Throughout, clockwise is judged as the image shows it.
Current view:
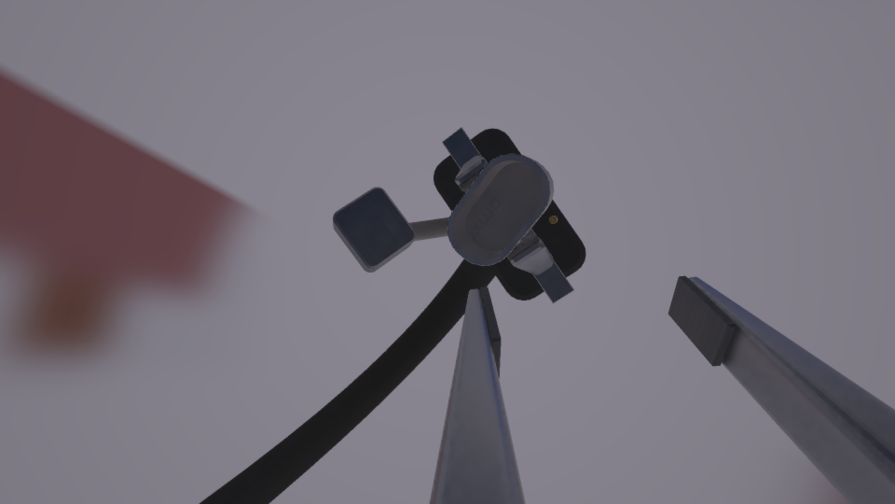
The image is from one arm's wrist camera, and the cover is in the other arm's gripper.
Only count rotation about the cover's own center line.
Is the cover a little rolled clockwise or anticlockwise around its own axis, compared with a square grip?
anticlockwise

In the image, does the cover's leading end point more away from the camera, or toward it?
toward
